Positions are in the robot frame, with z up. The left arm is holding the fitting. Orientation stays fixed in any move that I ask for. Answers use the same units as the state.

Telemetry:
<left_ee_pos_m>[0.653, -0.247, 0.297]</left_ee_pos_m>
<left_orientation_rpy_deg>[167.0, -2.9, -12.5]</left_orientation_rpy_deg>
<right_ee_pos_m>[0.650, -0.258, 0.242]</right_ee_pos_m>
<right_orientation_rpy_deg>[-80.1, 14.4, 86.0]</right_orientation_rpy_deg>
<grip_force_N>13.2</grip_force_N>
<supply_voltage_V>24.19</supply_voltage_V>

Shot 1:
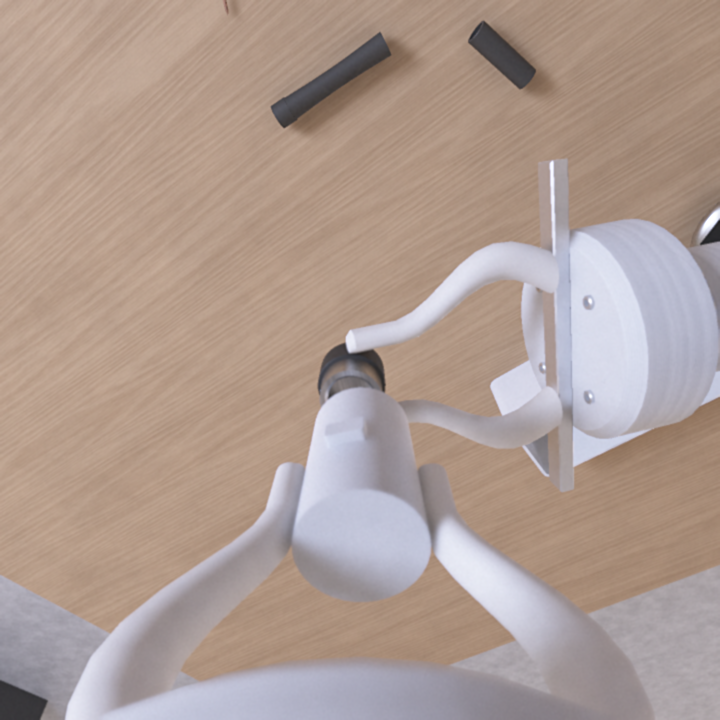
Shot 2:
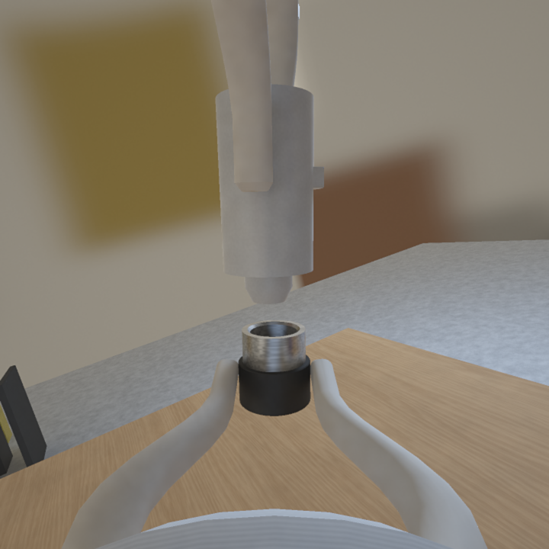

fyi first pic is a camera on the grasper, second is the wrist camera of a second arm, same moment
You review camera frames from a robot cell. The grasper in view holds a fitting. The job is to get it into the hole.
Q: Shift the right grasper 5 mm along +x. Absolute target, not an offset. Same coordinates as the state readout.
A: [0.655, -0.258, 0.242]
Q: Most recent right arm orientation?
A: [-80.1, 14.4, 86.0]
